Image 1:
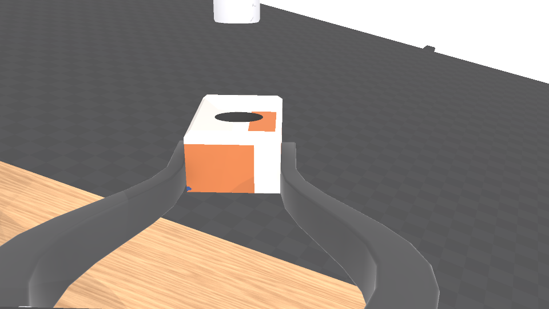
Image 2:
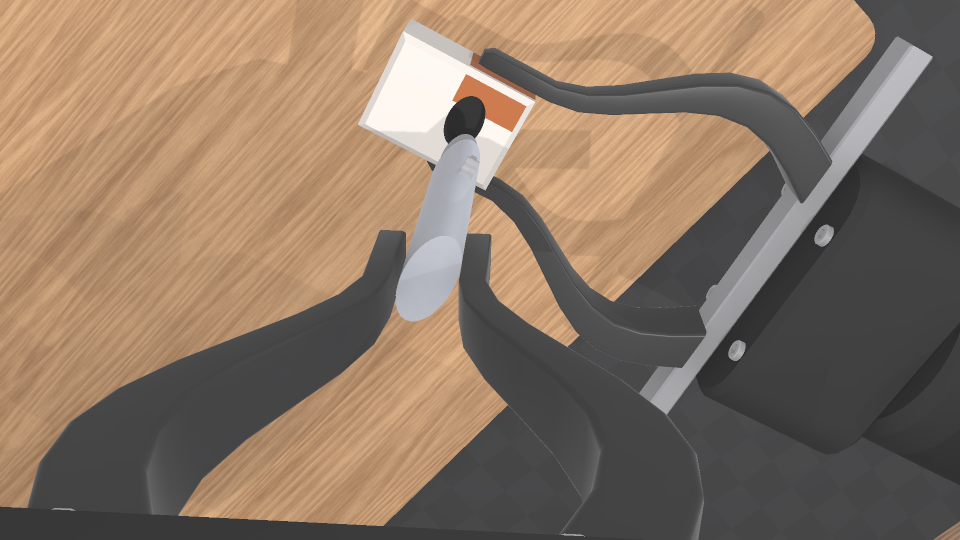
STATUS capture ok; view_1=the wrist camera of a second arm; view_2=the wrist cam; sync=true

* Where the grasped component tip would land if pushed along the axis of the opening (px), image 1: (238, 117)
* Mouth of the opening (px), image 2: (464, 122)

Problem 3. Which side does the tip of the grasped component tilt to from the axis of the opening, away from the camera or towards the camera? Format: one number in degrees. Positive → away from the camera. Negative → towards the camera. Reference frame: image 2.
0.0
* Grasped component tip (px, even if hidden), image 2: (458, 158)
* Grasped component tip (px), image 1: (236, 21)

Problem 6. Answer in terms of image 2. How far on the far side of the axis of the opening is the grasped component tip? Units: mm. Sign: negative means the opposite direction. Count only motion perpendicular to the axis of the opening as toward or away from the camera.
0

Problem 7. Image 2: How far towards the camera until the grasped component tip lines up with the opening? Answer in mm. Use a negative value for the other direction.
0

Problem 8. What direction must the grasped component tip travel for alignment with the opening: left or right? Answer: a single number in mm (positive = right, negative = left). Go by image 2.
0

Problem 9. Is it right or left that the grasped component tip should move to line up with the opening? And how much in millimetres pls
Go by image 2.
0 mm
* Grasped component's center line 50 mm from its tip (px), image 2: (432, 264)
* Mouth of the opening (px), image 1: (238, 116)

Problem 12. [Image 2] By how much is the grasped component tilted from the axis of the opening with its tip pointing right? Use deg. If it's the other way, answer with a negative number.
0.2

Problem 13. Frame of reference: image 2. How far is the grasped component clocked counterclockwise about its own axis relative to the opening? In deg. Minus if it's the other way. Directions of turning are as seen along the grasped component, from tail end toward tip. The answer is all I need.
0.0

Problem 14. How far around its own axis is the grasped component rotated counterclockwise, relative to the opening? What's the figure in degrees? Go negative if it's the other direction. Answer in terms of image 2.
0.0
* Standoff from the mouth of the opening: 24 mm

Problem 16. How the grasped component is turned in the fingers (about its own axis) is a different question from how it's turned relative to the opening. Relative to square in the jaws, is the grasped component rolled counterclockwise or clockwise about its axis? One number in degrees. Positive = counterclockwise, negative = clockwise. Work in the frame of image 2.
-26.7
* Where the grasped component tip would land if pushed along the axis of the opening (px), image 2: (466, 123)
